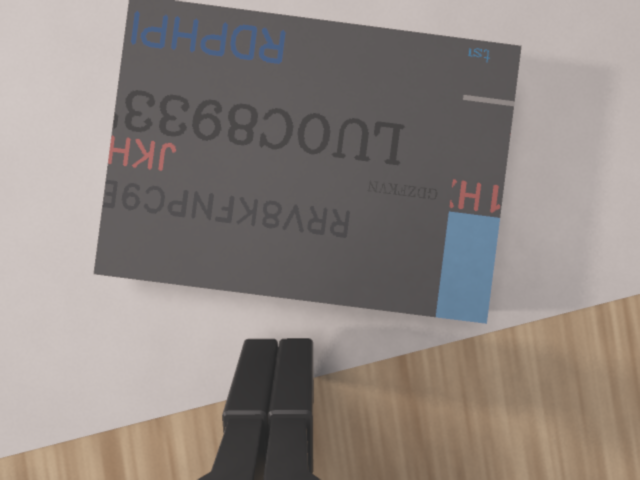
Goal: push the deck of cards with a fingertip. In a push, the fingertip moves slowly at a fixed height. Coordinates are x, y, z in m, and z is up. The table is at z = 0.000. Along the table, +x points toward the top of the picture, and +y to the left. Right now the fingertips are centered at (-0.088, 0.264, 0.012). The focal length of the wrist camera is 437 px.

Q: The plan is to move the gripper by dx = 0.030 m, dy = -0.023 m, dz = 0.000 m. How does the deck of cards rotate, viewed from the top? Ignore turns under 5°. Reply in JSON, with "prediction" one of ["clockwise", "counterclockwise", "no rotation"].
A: {"prediction": "counterclockwise"}
